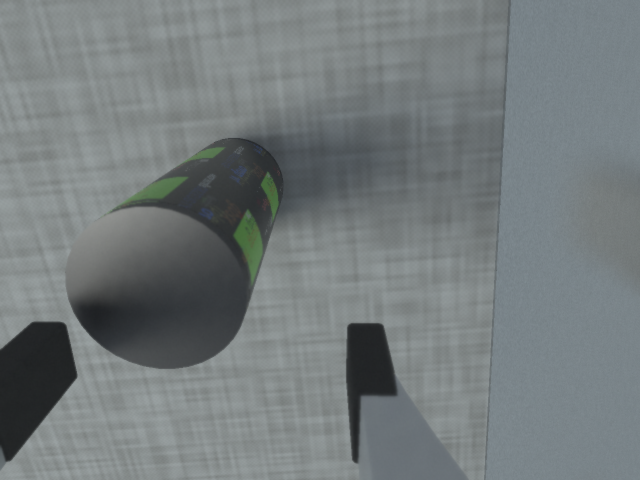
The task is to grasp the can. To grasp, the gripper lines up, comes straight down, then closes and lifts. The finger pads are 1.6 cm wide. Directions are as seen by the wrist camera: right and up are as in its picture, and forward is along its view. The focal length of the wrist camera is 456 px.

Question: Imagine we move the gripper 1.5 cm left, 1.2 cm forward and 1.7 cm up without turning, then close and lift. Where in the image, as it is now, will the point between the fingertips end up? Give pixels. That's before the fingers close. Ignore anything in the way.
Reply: (169, 286)

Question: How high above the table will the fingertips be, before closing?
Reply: 12.7 cm

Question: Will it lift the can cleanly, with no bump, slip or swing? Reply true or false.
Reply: true
